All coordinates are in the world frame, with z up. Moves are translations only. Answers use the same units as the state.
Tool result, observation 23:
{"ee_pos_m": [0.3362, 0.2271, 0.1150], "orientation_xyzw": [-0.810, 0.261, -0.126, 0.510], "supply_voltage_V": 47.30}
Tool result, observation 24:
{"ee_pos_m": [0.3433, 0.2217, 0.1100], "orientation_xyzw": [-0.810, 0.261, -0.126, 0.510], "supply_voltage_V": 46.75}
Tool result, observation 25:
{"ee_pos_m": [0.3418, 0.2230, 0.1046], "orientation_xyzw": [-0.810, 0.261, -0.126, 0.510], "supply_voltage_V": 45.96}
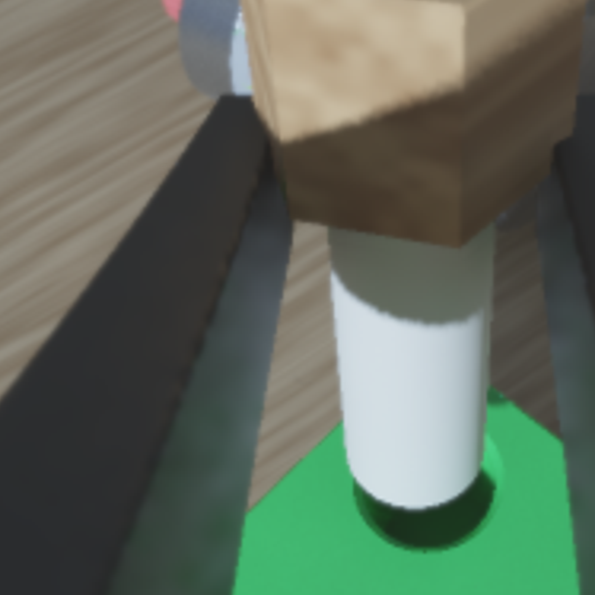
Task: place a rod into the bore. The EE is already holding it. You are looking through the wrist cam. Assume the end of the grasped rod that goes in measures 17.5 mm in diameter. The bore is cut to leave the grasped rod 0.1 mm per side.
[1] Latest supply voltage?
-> 45.96 V
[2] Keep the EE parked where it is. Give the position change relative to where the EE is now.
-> [0.0000, 0.0000, 0.0000]
